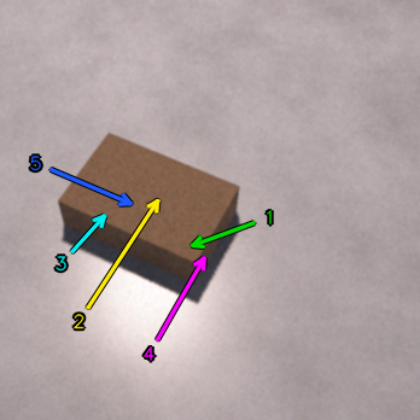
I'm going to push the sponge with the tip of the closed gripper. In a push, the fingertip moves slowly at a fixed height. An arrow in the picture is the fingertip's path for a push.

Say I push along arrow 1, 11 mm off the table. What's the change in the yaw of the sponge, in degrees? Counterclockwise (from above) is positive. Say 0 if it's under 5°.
-21
